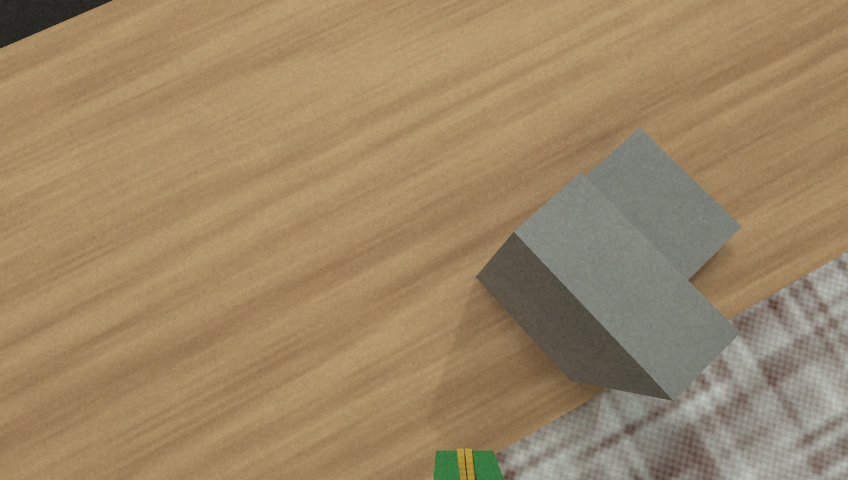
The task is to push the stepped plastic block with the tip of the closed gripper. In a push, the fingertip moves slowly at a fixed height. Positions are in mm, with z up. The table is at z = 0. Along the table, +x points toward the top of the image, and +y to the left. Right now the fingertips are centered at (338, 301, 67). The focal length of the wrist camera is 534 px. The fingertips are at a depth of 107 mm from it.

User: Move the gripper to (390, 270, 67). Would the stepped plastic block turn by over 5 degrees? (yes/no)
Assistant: yes

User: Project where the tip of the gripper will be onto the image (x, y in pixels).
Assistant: (599, 215)

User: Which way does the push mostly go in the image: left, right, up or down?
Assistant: up

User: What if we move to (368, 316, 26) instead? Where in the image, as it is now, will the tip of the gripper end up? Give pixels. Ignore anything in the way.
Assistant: (394, 325)

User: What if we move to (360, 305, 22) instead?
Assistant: (434, 352)
